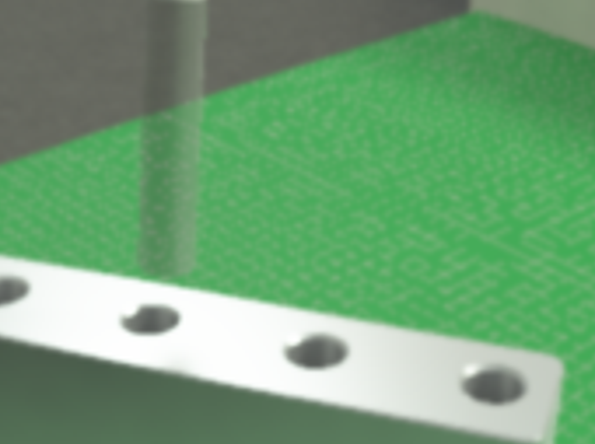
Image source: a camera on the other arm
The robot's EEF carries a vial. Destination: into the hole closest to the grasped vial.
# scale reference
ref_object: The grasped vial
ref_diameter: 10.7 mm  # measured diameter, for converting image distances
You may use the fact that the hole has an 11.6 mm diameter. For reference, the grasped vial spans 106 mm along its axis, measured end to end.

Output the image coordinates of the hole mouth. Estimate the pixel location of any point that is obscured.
(149, 319)

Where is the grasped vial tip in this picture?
(166, 268)

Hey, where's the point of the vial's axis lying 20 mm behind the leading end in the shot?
(169, 169)

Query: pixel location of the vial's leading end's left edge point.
(141, 267)

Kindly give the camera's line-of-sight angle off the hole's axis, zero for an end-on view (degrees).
58

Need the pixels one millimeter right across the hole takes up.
5.0

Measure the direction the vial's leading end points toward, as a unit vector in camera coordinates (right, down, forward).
[-0.03, 0.92, 0.38]

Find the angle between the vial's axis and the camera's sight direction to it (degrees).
68

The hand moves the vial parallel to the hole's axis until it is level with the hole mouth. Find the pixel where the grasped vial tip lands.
(169, 325)

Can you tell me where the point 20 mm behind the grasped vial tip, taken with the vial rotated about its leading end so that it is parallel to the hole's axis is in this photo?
(160, 174)

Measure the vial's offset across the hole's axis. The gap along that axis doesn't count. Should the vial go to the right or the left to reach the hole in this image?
The left

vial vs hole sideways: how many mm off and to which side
3.9 mm, right

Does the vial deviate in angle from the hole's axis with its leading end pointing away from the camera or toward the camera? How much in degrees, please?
7 deg toward

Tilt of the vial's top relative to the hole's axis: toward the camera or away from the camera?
Away

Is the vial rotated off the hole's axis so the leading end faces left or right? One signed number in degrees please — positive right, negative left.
-5

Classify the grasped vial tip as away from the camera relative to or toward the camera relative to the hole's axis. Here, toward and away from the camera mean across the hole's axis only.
Toward

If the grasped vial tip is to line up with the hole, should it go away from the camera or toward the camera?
Away
